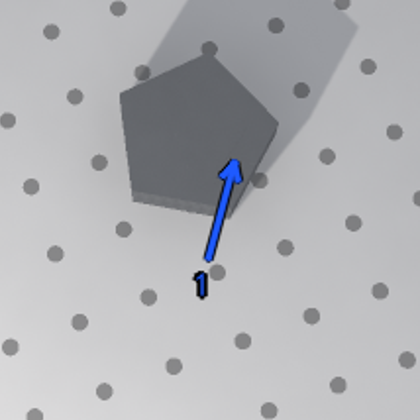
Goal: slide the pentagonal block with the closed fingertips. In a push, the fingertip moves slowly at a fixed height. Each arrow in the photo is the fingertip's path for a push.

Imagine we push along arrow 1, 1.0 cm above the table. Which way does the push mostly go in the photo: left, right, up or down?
up

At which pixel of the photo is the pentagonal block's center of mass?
(193, 139)

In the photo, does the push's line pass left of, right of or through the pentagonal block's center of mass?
Right of it

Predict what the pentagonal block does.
It slides, and turns counterclockwise by about 20° (seen from above).
